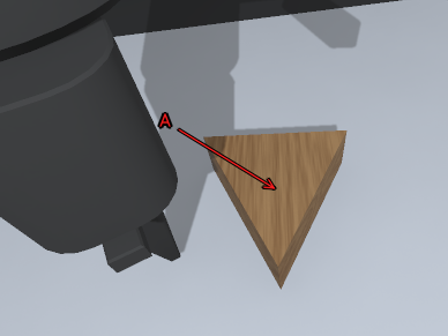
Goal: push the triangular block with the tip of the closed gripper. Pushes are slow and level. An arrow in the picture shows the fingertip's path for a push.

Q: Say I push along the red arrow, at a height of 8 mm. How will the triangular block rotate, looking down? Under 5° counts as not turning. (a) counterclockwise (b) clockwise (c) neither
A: a
